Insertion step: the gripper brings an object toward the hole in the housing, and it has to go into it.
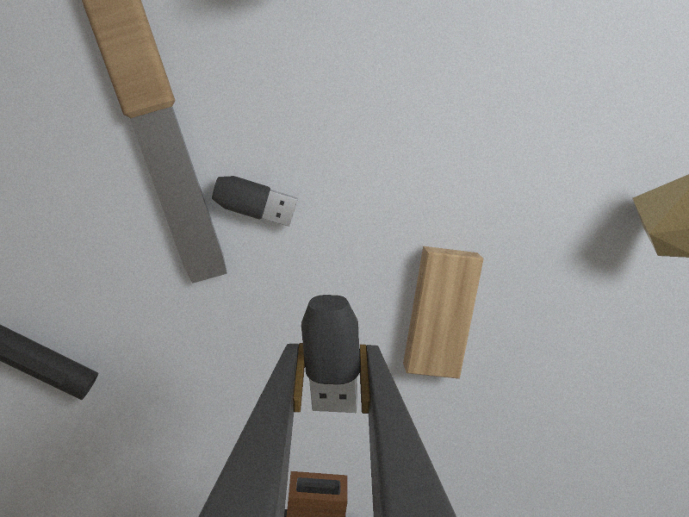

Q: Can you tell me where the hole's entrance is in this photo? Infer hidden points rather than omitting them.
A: [318, 486]
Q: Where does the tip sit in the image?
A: [335, 406]
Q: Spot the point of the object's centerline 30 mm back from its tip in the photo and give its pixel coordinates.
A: [329, 314]
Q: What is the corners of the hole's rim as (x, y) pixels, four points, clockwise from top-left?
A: [297, 477], [340, 480], [340, 495], [296, 491]
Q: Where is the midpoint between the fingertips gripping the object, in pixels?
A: [332, 349]
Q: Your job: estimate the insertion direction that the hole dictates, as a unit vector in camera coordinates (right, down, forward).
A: [-0.11, 0.88, 0.46]
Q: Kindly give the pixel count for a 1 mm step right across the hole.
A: 3.5
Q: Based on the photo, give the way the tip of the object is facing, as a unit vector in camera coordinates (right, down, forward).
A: [0.04, 0.88, 0.47]
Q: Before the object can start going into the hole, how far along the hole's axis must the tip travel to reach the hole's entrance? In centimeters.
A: 2.70 cm
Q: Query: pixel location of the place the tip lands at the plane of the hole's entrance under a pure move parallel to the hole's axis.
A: [325, 476]
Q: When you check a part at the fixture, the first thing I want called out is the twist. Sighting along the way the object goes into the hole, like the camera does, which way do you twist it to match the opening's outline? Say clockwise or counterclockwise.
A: counterclockwise
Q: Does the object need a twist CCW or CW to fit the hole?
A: It needs a 7° twist CCW.
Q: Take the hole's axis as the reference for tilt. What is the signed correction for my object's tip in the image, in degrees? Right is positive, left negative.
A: -9°
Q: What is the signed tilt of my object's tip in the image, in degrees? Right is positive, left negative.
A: 9°
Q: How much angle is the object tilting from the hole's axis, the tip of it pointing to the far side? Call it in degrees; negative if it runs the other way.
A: 1
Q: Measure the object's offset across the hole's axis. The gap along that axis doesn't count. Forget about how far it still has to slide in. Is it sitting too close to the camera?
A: No
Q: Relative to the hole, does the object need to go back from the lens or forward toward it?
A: Forward toward the lens, 3.6 mm.
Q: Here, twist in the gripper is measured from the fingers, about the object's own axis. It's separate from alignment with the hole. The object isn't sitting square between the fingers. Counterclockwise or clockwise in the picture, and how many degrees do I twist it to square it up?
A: Counterclockwise, 7°
